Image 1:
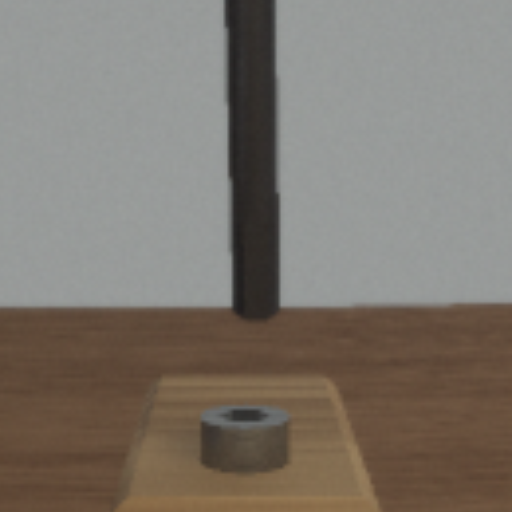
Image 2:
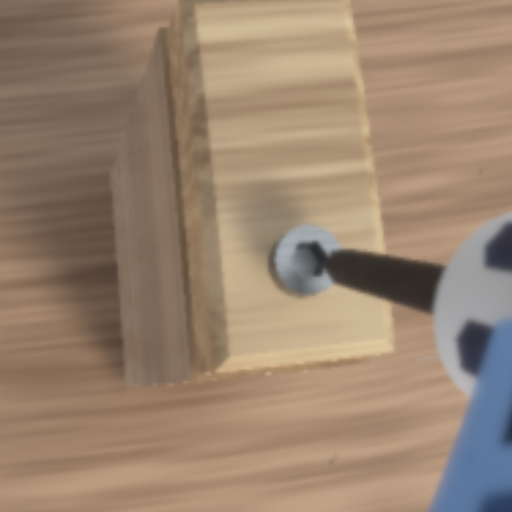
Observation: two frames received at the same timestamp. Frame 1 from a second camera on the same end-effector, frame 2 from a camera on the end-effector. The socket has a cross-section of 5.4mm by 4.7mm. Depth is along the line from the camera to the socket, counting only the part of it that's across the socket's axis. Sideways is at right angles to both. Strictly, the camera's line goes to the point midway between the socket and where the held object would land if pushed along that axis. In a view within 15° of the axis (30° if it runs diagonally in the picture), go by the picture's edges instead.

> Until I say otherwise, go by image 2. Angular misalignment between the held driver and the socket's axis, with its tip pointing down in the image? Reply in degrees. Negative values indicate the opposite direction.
-9

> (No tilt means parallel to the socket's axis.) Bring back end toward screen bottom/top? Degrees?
Toward screen top, 9°

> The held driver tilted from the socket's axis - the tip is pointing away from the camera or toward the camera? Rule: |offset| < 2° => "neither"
away
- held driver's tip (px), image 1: (256,314)
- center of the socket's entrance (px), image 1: (245,416)
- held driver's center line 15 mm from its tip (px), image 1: (253,166)
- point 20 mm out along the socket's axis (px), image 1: (245,222)
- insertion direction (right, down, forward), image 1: [0.00, 1.00, 0.04]
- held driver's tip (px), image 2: (341,266)
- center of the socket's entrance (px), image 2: (309,259)
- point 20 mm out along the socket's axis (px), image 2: (350,237)
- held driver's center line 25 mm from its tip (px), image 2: (404,281)
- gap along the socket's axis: 11 mm
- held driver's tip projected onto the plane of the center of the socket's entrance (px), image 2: (319,276)
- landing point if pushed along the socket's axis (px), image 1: (256,422)
